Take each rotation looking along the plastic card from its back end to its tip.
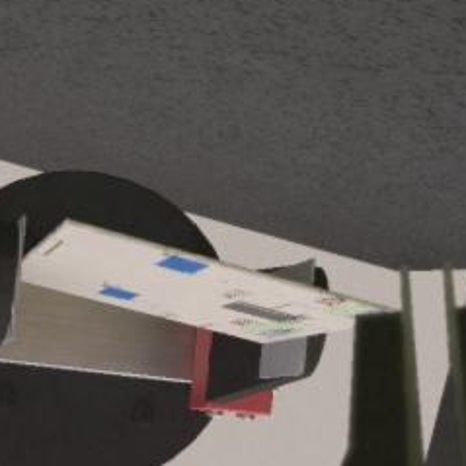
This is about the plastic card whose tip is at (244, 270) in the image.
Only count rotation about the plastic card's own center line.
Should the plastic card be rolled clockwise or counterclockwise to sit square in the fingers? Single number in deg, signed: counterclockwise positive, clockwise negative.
-7
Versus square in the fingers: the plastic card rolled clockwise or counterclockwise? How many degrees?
Counterclockwise, 7 deg
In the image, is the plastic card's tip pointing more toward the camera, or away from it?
Toward
